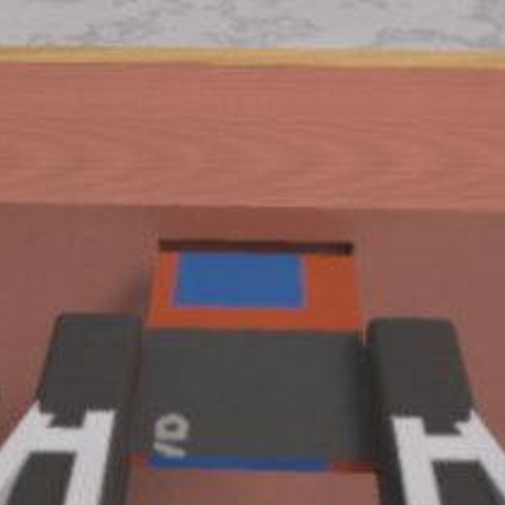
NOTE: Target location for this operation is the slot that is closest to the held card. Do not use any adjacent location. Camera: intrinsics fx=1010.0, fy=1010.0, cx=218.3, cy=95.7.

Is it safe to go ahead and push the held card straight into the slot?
Yes. It's lined up and straight, so push it straight in.
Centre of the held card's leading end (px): x=255, y=260
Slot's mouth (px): x=255, y=249
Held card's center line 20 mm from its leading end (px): x=253, y=375
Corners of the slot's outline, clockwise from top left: x=156, y=238, x=354, y=242, x=353, y=260, x=157, y=256
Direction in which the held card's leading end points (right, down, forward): [0.04, -0.47, 0.88]
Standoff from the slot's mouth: 2 mm
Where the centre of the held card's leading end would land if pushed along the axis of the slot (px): x=255, y=249
